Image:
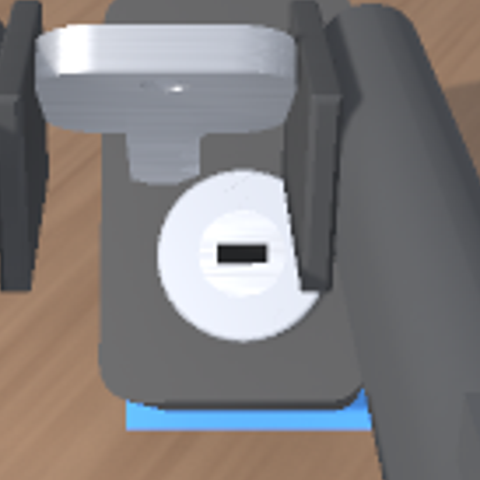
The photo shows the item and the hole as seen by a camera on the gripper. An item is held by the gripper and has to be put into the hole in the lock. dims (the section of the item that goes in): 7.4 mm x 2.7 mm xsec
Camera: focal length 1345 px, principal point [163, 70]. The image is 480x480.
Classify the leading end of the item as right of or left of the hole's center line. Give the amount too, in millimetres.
left, 4 mm

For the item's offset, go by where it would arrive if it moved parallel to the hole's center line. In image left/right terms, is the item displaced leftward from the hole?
Yes

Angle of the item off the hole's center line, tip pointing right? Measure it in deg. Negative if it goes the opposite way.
-7.4

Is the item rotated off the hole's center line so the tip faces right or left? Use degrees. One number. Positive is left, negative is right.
7.4

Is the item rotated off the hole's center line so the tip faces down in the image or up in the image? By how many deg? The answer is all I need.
up, 0.2°

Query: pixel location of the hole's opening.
[241, 253]

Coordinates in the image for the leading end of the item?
[165, 172]

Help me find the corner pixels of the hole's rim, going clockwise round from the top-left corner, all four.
[216, 243], [267, 242], [267, 263], [216, 264]

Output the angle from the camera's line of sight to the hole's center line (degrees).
9.3°

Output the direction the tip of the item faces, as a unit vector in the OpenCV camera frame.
[0.00, 0.27, 0.96]

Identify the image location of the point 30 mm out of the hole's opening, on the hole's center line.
[225, 220]

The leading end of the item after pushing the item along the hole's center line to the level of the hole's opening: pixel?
[216, 253]
